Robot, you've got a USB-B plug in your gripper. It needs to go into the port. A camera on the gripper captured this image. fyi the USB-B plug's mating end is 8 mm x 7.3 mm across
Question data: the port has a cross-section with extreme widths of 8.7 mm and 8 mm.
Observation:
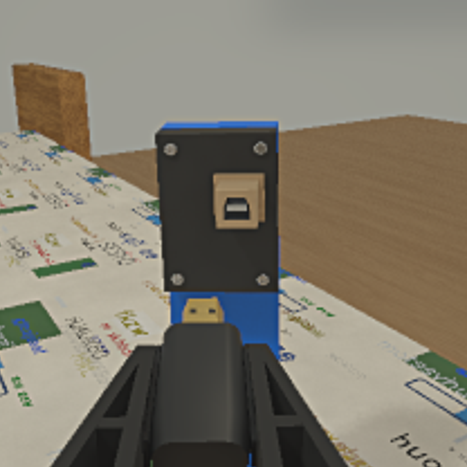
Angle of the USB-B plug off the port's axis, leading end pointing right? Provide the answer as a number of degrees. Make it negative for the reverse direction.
-7
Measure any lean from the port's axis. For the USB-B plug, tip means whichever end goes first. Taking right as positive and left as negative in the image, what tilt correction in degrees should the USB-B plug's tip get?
7°
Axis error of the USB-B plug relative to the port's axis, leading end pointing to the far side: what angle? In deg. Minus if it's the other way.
-1
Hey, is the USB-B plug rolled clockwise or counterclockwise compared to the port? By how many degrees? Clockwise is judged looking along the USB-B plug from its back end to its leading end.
clockwise, 2°
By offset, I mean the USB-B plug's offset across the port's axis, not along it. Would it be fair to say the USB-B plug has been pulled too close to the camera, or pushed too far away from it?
pulled
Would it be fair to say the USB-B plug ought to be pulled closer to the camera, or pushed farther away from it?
pushed
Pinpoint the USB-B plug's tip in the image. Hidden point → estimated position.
(203, 313)
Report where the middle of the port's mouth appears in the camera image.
(236, 209)
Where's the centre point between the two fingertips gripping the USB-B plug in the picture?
(202, 356)
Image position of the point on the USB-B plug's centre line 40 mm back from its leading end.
(200, 447)
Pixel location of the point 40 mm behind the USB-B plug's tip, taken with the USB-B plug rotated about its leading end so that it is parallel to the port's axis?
(169, 435)
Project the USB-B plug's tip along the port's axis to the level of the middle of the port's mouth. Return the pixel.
(234, 198)
